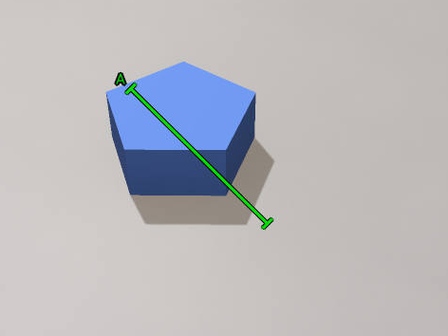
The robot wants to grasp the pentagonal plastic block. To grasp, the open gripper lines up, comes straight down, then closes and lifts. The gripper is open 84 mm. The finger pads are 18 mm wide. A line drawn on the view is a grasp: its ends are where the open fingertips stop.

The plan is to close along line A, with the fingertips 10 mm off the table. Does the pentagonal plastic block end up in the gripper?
Yes.
